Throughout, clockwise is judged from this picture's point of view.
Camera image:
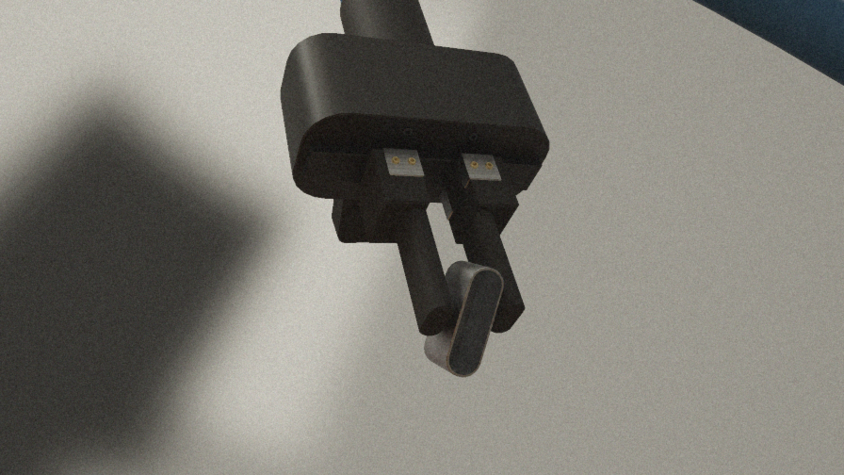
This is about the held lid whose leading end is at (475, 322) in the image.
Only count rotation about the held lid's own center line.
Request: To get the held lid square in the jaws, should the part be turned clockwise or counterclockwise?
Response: counterclockwise
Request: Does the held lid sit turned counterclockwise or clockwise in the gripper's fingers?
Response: clockwise
